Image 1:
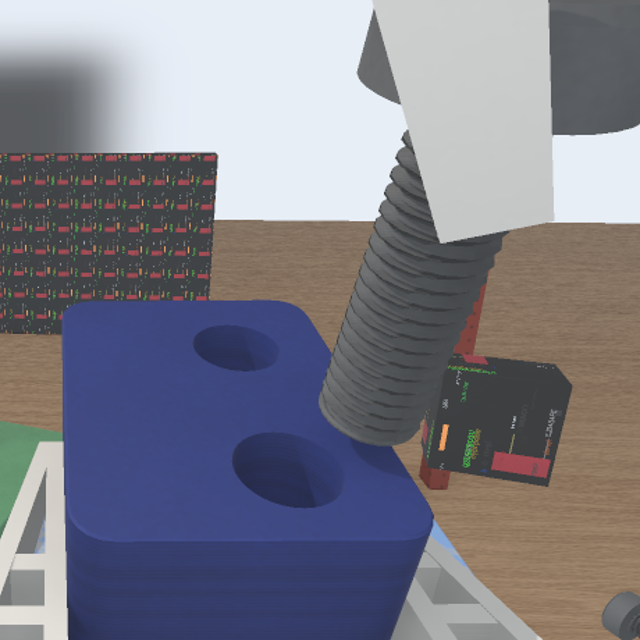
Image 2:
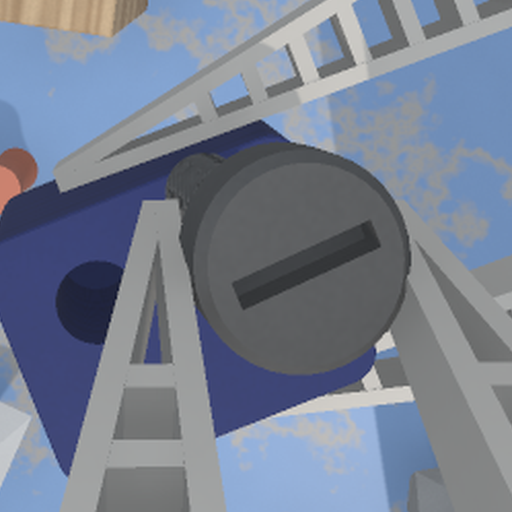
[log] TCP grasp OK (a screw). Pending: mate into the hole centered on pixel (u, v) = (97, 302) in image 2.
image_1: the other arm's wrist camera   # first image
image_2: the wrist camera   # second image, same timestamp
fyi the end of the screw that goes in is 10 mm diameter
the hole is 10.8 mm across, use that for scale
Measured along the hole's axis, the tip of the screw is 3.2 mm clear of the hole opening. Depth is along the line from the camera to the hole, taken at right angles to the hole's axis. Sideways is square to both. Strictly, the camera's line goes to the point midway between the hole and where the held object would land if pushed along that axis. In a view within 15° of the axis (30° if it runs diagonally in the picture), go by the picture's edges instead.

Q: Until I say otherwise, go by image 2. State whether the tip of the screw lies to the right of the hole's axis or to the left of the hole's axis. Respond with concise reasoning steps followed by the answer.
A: Tip at (202, 191), hole at (97, 302)
Gap along the axis ≈ 3.2 mm
Pushed straight in, it lands at (199, 186)
Its miss has a component of 101.7 px right
Scale that way ≈ 7.82 px/mm
Offset = 101.7 / 7.82 = 13.0 mm
Answer: right

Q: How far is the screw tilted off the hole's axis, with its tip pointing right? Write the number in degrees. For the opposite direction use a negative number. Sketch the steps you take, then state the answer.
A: Tip at (202, 191)
30 mm back along its center line: (269, 238)
If it were straight, that would be at (239, 256)
The difference has a component of 30.5 px right
At about 10.53 px/mm, that's 30.5 / 10.53 = 2.9 mm
Its tail end leans asin(2.9 / 30) = 6° that way, so its tip points left
Answer: -6

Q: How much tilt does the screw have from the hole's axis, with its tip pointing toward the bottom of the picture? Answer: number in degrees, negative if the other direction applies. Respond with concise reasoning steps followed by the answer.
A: Tip at (202, 191)
30 mm back along its center line: (269, 238)
If it were straight, that would be at (239, 256)
The difference has a component of 17.3 px toward the top of the picture
At about 10.49 px/mm, that's 17.3 / 10.49 = 1.6 mm
Its tail end leans asin(1.6 / 30) = 3° that way, so its tip points toward the bottom of the picture
Answer: 3

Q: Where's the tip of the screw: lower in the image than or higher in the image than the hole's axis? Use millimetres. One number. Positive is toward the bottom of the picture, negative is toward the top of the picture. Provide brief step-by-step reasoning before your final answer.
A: Tip at (202, 191), hole at (97, 302)
Gap along the axis ≈ 3.2 mm
Pushed straight in, it lands at (199, 186)
Its miss has a component of 115.9 px toward the top of the picture
Scale that way ≈ 7.78 px/mm
Offset = 115.9 / 7.78 = 14.9 mm
Answer: -14.9

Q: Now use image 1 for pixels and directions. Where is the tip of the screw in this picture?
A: (366, 413)

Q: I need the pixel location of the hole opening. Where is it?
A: (235, 346)

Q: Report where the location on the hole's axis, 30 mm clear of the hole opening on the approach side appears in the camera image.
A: (270, 110)

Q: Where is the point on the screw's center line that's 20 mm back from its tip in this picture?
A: (430, 246)

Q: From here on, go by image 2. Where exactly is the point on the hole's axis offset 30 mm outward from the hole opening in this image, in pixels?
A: (101, 398)

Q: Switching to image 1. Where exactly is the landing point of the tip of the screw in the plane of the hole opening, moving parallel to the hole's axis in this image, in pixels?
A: (359, 437)
